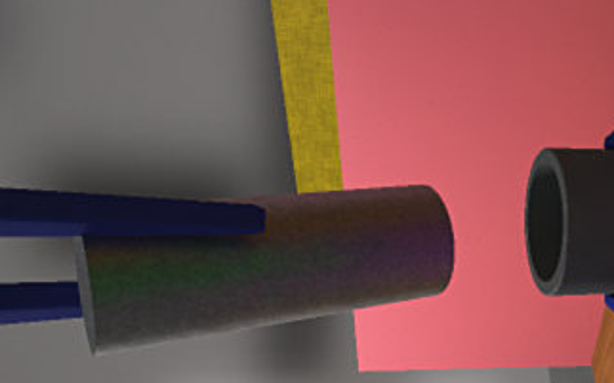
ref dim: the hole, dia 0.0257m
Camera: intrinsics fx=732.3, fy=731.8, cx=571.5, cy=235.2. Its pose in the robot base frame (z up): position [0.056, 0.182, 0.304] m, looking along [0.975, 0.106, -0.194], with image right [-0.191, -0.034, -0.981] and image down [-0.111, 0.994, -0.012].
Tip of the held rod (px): (427, 240)
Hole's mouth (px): (544, 222)
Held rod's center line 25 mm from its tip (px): (305, 255)
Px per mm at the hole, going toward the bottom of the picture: 4.7
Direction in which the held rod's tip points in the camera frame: [0.79, -0.11, 0.61]
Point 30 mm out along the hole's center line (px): (399, 222)
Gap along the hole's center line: 24 mm
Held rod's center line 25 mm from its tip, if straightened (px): (298, 242)
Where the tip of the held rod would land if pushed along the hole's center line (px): (538, 238)

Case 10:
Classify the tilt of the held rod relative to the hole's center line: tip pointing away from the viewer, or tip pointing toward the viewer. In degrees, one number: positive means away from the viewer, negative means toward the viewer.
18

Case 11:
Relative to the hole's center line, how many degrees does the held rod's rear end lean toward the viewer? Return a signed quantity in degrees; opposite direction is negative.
18

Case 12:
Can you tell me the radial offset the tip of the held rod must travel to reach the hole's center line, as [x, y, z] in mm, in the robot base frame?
[-3.8, -4.0, -0.5]

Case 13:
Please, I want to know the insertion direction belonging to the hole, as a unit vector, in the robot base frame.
[0.14, -0.01, -0.99]

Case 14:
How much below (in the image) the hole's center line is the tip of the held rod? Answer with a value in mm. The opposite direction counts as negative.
4

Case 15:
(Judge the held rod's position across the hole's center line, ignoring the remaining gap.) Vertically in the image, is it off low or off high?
Low

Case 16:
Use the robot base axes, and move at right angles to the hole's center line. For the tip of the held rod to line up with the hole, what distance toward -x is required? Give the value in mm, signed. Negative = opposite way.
4

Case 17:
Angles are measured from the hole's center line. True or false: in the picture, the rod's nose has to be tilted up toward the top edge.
False

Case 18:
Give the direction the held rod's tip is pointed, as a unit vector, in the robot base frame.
[0.45, -0.07, -0.89]

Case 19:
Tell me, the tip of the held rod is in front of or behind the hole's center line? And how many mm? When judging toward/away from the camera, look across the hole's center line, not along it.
4 mm behind

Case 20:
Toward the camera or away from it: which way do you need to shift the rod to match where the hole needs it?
Toward
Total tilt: 19°
